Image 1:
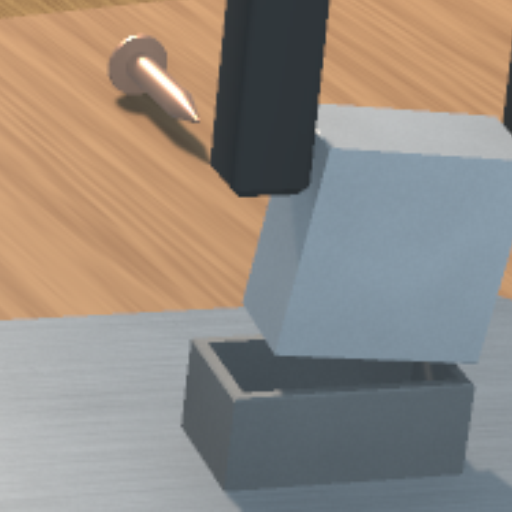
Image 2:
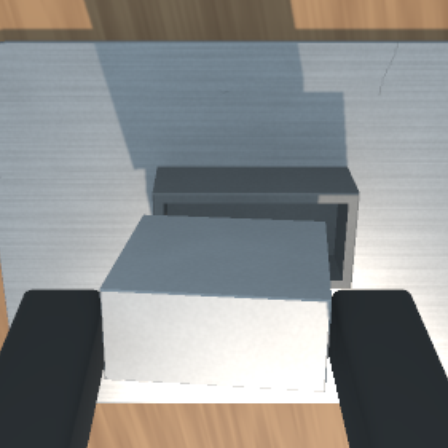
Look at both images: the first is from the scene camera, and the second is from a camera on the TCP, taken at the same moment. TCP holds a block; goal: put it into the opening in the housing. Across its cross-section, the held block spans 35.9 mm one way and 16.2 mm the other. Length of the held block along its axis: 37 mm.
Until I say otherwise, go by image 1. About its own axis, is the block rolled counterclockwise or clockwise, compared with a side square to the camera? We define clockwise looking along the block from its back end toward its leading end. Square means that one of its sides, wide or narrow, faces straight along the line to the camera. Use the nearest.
Counterclockwise
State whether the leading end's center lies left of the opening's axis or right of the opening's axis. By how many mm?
3.7 mm right
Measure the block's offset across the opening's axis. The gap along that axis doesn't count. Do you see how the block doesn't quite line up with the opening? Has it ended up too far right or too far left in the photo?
It's ended up too far right.
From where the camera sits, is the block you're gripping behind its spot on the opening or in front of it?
Behind
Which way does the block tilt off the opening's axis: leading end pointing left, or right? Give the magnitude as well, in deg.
7 degrees left
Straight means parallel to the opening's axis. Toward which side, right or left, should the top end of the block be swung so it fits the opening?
left
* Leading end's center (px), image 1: [359, 334]
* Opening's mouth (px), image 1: [332, 360]
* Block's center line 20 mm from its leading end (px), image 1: [389, 226]
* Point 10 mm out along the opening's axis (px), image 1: [339, 304]
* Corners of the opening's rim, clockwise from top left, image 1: [207, 342], [417, 330], [458, 379], [243, 392]
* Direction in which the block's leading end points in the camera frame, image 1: [-0.22, 0.92, 0.33]
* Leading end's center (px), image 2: [232, 255]
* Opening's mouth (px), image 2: [254, 243]
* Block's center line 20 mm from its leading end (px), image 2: [223, 297]
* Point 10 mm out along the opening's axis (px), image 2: [257, 264]
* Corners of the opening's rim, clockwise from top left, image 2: [163, 203], [348, 203], [342, 280], [165, 280]
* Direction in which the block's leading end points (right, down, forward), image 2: [0.11, -0.37, 0.92]
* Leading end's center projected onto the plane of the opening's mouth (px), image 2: [232, 247]
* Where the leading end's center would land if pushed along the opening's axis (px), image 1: [356, 356]
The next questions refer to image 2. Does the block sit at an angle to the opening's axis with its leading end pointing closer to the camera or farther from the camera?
Farther
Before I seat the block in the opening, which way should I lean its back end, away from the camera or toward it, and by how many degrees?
Away from the camera, by 5 degrees.
